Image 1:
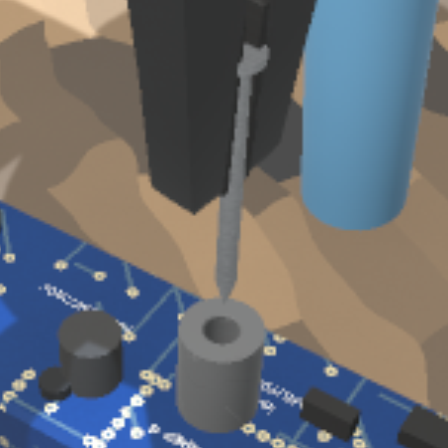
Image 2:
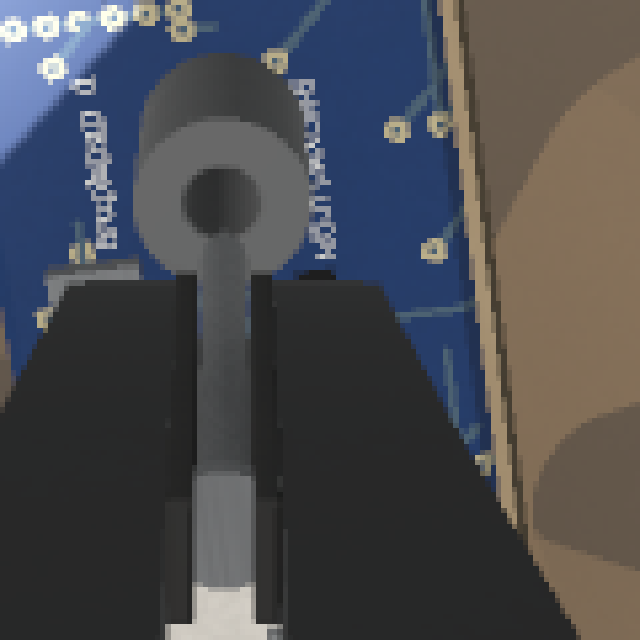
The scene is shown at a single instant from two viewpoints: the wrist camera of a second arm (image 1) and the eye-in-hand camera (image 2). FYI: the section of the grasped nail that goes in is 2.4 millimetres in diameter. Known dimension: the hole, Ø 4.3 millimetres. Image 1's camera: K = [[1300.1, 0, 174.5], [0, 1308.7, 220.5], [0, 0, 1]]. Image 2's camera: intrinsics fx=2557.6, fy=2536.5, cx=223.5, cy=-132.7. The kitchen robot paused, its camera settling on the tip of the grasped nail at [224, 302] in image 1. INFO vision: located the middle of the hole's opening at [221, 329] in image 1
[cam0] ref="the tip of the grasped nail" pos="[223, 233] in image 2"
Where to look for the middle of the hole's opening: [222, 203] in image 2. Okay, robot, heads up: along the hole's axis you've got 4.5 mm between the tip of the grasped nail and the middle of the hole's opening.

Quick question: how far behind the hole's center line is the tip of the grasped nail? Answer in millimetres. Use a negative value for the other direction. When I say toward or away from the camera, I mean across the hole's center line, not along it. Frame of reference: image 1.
0.0
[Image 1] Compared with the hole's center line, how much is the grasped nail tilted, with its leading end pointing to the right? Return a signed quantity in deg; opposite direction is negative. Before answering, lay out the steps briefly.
Leading end at [224, 302]
20 mm back along its center line: [232, 168]
If it were straight, that would be at [233, 168]
The difference has a component of 0.1 px to the left
At about 9.7 px/mm, that's 0.1 / 9.7 = 0.0 mm
Its back end leans asin(0.0 / 20) = 0° that way
Final answer: 0
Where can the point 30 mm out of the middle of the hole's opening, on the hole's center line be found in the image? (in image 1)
[234, 126]
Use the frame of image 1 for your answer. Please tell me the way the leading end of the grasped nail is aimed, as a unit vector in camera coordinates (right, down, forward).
[-0.02, 0.73, 0.68]
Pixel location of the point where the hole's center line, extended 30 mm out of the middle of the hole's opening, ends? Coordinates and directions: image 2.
[222, 434]
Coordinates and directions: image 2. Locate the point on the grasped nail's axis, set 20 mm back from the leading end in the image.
[224, 384]
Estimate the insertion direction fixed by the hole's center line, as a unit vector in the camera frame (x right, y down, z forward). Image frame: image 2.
[0.00, -0.22, 0.98]
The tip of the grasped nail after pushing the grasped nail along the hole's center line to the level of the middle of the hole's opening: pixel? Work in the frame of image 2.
[223, 204]
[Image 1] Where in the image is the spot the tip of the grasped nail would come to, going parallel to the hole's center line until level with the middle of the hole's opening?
[222, 329]
